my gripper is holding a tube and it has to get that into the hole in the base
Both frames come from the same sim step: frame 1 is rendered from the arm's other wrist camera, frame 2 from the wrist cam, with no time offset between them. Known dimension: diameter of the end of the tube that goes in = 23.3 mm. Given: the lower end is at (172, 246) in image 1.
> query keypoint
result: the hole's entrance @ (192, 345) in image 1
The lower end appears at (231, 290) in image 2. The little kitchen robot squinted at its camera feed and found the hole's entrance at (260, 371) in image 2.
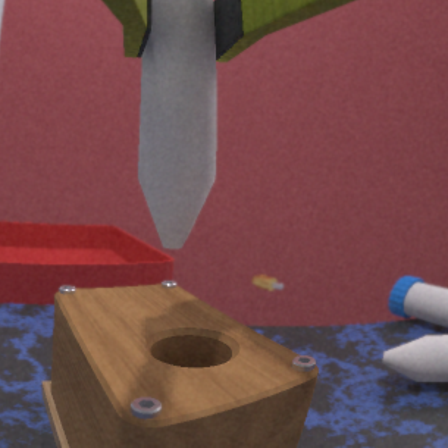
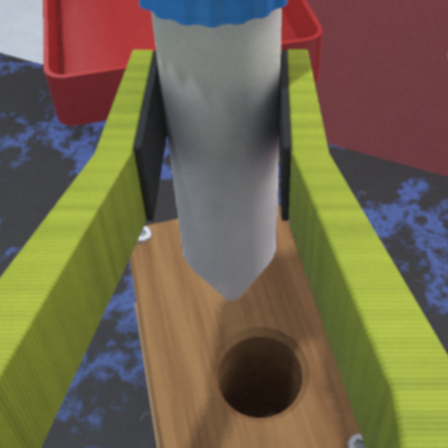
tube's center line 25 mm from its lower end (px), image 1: (177, 164)
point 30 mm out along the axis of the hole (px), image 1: (202, 253)
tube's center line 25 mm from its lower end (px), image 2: (228, 231)
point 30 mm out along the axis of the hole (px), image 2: (259, 314)
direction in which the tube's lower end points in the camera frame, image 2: [0.00, 0.76, 0.65]
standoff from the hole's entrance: 30 mm
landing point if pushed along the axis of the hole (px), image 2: (235, 349)
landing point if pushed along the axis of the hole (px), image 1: (164, 337)

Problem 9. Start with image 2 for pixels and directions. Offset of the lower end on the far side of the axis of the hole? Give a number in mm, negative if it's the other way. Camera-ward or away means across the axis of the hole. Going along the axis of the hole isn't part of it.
7

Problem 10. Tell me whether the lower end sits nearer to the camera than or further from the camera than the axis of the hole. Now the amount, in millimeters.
7 mm further

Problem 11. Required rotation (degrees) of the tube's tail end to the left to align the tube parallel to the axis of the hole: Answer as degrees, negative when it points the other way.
0.0

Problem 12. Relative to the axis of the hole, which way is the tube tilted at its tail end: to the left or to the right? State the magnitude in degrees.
0.0°

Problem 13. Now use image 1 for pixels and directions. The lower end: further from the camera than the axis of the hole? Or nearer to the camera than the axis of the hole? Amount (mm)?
5 mm further
